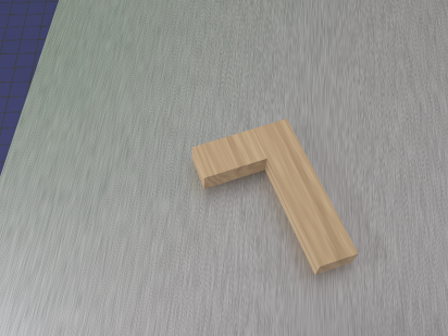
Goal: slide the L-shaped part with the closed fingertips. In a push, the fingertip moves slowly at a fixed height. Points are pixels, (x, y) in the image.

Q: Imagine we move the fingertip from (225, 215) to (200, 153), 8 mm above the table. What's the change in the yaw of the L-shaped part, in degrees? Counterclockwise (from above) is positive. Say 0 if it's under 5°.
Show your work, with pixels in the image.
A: In the image, it goes mostly up.
The center of mass is at (278, 182).
The push's line passes left of the center of mass.
Pushing up, left of the center of mass, turns it clockwise.
Answer: -25
